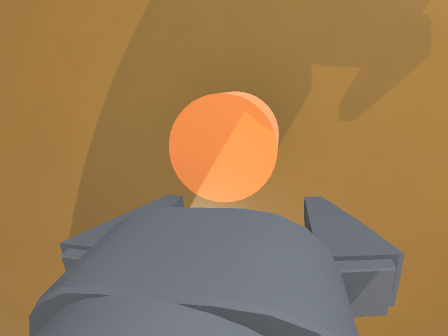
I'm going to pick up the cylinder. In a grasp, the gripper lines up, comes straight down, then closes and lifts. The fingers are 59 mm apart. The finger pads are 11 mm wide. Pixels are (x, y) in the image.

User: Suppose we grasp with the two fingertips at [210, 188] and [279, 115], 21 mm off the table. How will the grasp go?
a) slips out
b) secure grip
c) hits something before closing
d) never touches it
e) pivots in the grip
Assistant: b
